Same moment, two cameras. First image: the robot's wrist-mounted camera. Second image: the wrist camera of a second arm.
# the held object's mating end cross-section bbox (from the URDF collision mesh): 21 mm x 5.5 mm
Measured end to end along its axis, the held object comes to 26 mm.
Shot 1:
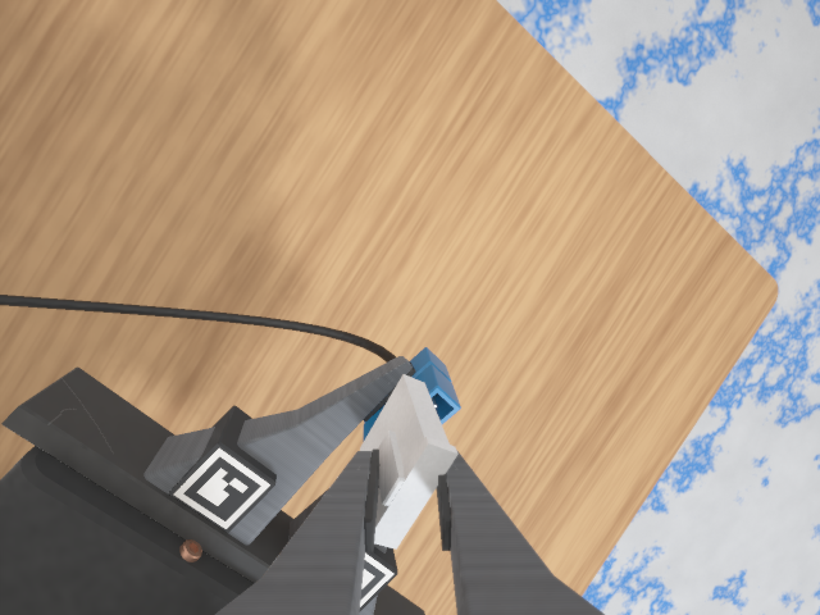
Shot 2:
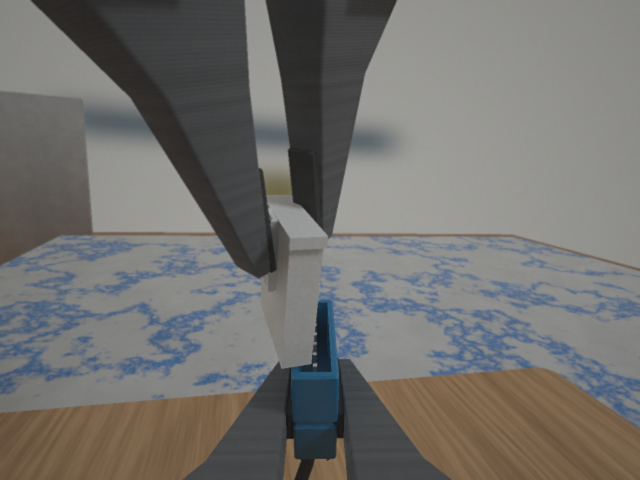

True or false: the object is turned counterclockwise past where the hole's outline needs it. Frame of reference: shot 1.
True

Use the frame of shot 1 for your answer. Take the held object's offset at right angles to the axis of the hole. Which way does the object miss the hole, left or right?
left

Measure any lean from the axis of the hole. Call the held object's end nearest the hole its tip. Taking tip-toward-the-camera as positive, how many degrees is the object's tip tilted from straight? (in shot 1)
3 degrees

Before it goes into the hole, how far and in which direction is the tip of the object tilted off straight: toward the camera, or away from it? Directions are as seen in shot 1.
3° toward the camera

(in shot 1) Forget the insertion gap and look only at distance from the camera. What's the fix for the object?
Move it away from the camera.

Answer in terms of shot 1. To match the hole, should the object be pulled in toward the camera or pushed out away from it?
Pushed out

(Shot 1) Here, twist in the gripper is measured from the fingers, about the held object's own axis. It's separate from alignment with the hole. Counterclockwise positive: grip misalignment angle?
-29°

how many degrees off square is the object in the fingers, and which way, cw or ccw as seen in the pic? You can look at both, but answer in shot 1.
29° cw

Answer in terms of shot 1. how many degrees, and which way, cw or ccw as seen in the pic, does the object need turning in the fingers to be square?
29° ccw

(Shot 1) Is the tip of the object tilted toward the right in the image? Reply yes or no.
no

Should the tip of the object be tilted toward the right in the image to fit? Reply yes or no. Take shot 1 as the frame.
yes

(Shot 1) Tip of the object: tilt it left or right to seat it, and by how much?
Right by 5°
